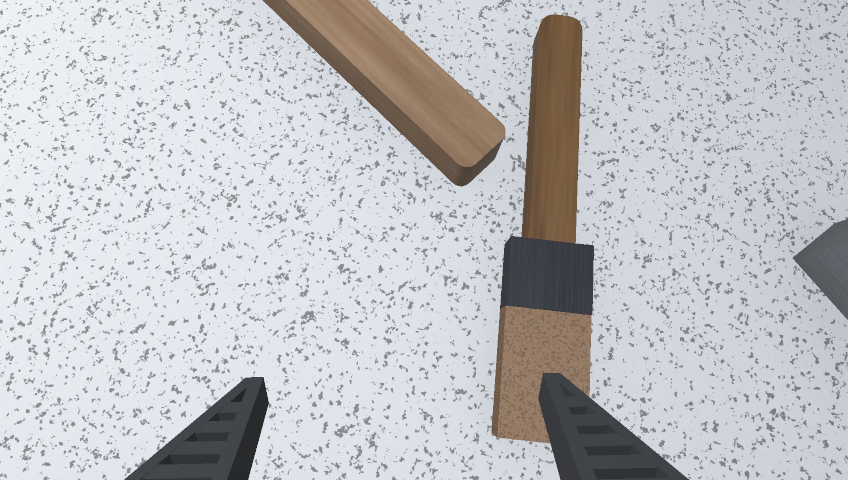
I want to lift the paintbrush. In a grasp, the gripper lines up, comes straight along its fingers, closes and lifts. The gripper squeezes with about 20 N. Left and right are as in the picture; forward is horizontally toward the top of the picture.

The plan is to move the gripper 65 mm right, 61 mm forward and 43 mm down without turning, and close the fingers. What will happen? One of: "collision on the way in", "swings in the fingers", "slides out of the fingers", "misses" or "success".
success

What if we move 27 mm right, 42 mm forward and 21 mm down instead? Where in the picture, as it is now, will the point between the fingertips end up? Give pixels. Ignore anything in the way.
(489, 253)

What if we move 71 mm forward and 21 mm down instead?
(406, 168)
